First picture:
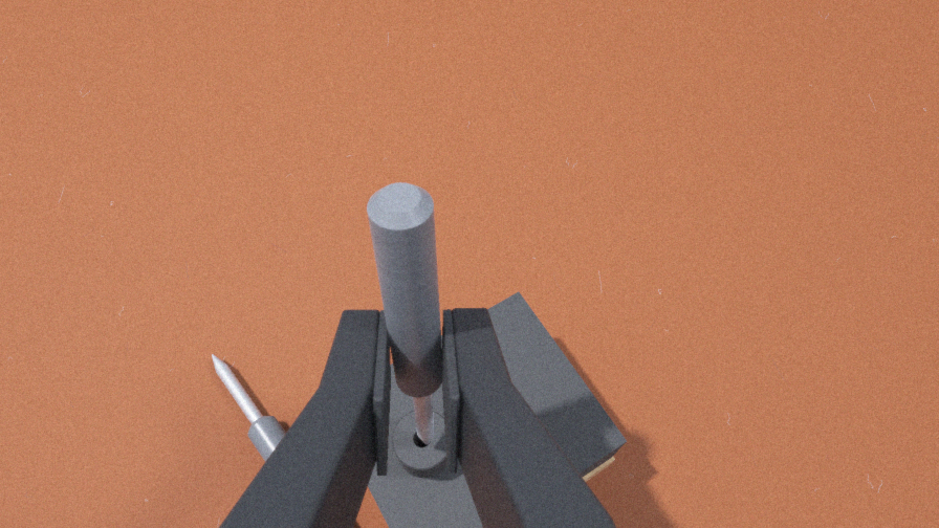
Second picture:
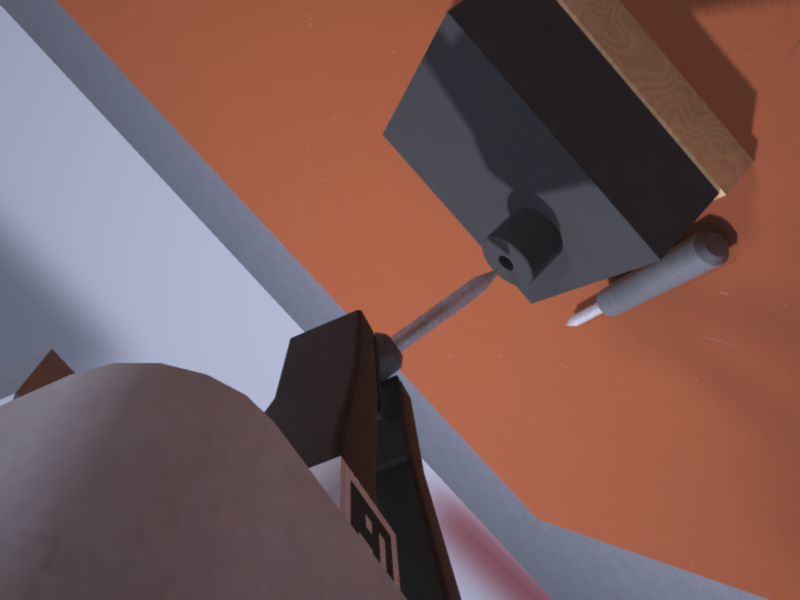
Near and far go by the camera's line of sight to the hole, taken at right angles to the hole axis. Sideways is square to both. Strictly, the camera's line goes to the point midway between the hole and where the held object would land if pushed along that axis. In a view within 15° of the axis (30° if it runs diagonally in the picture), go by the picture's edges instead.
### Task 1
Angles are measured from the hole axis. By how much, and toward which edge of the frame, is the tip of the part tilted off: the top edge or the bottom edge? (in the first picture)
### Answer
13° toward the bottom edge
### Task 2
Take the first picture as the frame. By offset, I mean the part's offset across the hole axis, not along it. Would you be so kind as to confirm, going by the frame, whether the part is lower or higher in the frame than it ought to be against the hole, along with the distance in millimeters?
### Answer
Lower, 2.4 mm
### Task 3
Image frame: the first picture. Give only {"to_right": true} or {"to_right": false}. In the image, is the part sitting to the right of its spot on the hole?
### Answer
{"to_right": true}
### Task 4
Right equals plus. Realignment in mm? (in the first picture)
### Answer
-1.8 mm
